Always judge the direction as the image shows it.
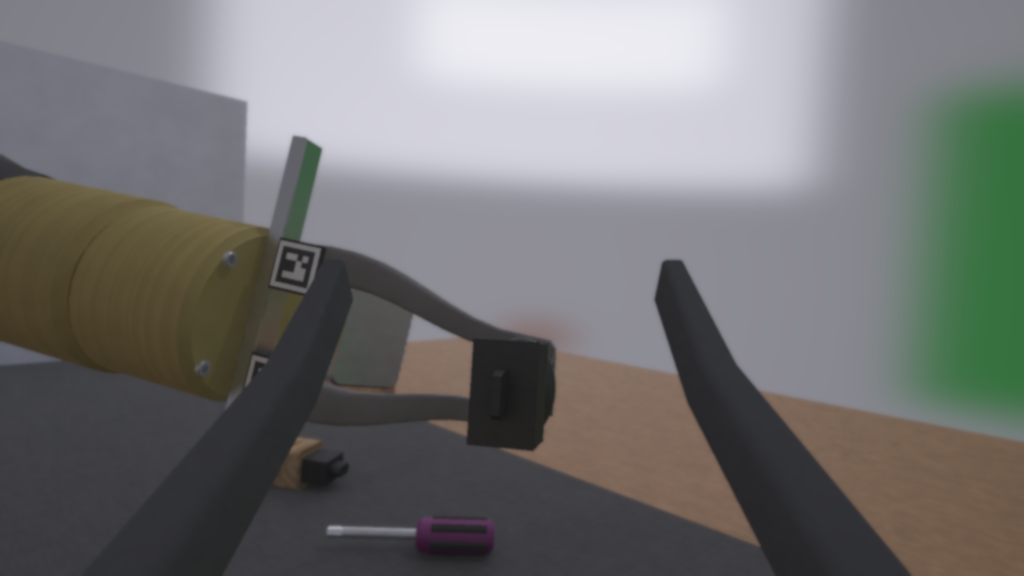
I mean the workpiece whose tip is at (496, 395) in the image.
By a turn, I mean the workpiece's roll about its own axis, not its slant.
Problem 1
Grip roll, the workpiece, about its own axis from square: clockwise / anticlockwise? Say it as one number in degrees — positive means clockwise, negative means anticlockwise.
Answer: -9.8
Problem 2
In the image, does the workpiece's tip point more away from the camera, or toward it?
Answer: toward
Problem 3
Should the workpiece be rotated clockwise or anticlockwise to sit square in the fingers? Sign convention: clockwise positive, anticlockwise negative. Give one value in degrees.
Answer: 9.8
